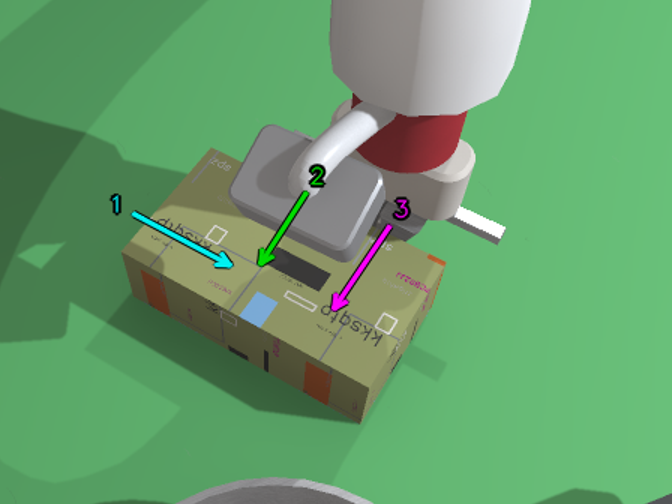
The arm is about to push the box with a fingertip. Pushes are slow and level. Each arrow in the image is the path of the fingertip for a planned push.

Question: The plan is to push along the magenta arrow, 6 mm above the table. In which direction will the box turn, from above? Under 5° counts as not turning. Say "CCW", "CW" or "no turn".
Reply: CW
